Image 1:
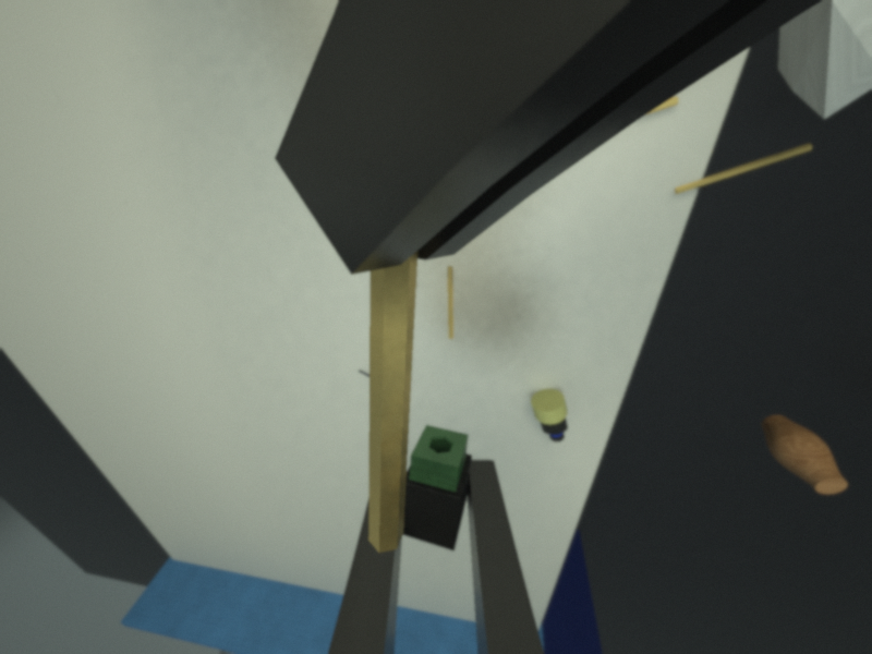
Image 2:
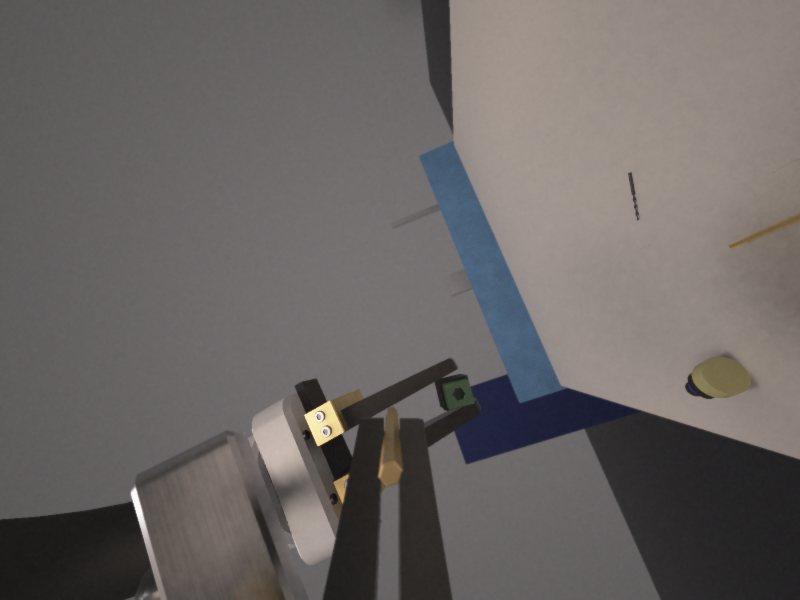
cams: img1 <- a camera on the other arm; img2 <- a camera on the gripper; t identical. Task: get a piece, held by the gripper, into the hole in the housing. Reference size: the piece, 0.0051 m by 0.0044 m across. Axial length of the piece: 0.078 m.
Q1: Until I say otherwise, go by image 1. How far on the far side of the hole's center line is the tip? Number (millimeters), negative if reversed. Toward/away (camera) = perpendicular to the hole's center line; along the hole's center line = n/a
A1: -31.9
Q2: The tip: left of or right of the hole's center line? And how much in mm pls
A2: Left, 9.0 mm
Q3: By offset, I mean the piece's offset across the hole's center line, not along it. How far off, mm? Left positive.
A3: 9.0 mm
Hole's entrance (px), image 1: (441, 444)
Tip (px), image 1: (386, 538)
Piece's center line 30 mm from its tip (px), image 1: (391, 354)
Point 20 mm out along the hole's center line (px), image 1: (447, 371)
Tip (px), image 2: (391, 412)
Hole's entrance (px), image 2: (459, 394)
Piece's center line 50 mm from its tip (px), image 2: (391, 439)
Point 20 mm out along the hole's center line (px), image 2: (469, 399)
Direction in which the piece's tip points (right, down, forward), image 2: [-0.02, 0.19, 0.98]
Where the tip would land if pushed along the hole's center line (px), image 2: (392, 409)
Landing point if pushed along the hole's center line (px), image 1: (385, 575)
